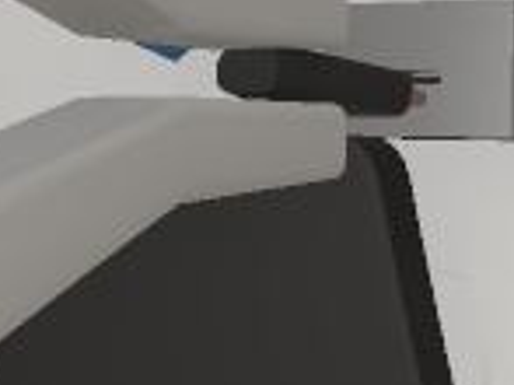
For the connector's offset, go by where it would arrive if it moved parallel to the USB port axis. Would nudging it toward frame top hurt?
No

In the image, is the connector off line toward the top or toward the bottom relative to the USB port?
Toward the bottom

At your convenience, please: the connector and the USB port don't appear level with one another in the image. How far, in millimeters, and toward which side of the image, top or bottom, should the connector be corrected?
Toward the top, 3.1 mm

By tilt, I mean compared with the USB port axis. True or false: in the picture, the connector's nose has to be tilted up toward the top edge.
True

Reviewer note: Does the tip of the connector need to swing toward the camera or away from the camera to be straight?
The tip needs to swing 3° away from the camera.

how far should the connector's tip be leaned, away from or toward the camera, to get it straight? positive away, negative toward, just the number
+3°

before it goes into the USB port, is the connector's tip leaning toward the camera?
yes
